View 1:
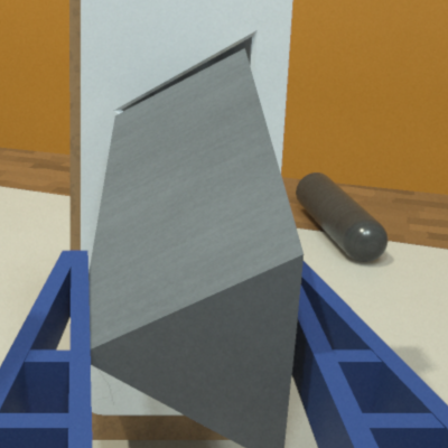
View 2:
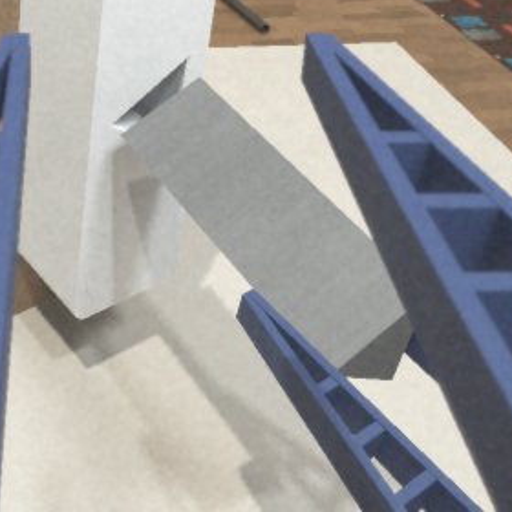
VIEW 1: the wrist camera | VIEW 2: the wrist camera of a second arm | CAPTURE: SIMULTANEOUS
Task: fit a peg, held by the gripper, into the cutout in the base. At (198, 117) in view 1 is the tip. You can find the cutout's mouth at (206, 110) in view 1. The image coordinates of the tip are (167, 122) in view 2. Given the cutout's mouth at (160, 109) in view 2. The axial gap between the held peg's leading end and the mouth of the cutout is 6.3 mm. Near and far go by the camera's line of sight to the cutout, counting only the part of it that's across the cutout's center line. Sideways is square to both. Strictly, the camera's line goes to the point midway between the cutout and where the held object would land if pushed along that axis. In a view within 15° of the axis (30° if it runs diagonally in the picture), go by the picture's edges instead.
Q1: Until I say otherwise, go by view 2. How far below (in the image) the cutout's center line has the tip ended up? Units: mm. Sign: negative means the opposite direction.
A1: 1.6

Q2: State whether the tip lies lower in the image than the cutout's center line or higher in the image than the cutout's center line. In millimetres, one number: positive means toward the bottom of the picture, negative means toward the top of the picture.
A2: 1.6

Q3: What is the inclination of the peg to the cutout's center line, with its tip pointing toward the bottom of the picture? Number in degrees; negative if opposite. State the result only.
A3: -7

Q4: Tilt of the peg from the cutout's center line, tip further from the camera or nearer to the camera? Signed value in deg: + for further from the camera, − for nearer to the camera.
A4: 0

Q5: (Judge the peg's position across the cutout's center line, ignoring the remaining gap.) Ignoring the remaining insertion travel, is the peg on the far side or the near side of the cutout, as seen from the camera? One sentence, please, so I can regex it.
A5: It is on the near side.

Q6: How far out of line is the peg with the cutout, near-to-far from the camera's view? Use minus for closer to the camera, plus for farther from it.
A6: -1.8 mm
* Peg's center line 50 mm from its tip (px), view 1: (207, 226)
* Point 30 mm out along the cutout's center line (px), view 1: (228, 150)
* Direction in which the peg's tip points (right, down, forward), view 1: [0.09, -0.39, 0.92]
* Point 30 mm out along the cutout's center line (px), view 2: (229, 162)
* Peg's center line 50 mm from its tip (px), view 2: (278, 239)
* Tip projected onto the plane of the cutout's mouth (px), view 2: (154, 111)
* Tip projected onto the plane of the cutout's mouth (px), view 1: (194, 110)
